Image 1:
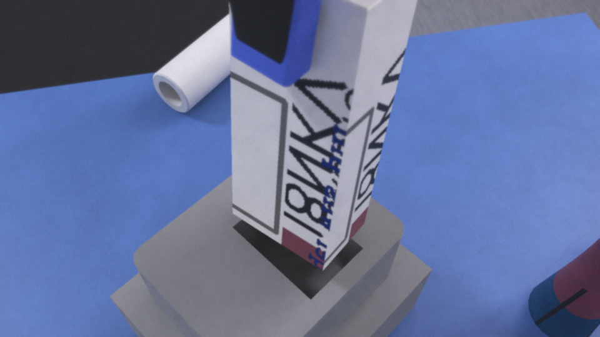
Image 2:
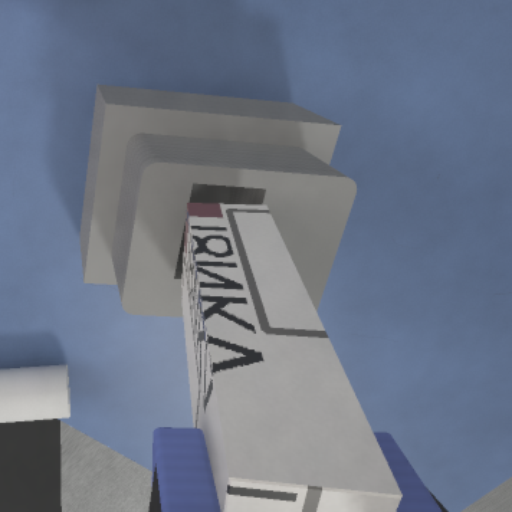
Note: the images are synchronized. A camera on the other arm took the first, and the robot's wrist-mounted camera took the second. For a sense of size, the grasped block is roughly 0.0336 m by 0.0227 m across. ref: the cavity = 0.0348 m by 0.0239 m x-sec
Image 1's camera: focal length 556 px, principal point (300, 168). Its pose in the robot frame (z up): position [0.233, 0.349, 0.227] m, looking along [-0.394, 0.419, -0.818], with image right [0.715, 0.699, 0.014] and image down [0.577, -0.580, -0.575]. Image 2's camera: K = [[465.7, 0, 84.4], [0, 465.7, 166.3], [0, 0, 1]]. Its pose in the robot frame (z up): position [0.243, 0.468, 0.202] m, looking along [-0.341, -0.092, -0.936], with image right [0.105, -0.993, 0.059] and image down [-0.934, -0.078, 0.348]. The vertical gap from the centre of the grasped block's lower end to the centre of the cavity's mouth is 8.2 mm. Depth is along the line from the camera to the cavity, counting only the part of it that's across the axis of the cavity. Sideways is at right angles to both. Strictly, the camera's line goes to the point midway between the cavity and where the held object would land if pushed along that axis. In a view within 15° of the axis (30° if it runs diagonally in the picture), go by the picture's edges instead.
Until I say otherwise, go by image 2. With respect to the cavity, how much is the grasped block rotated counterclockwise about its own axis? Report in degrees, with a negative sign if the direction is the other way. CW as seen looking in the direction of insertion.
8
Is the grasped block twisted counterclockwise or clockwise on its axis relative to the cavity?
counterclockwise
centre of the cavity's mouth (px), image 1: (297, 237)
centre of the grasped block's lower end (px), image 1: (298, 219)
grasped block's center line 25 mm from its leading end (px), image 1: (305, 160)
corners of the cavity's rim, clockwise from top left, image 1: (232, 227), (285, 183), (363, 248), (310, 299)
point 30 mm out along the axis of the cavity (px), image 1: (298, 185)
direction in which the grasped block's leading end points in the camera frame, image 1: [-0.07, 0.72, 0.69]
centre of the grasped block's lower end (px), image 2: (221, 251)
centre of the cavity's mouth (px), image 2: (218, 235)
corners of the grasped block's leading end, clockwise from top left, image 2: (187, 202), (266, 204), (252, 296), (180, 292)
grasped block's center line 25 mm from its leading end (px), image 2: (234, 306)
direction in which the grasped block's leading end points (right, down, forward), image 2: [0.13, -0.41, 0.90]
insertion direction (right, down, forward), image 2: [-0.06, -0.35, 0.94]
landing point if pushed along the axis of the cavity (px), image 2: (212, 238)
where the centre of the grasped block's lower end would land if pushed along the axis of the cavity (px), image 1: (298, 231)
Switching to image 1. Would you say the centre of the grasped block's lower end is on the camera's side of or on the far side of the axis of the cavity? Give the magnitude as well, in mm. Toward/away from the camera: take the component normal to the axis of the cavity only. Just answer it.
2.1 mm to the far side
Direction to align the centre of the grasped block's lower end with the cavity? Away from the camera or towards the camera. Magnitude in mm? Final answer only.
2.1 mm towards
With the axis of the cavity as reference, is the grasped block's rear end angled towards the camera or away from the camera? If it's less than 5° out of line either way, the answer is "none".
away
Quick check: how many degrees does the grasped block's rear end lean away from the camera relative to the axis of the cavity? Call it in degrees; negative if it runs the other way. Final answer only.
11
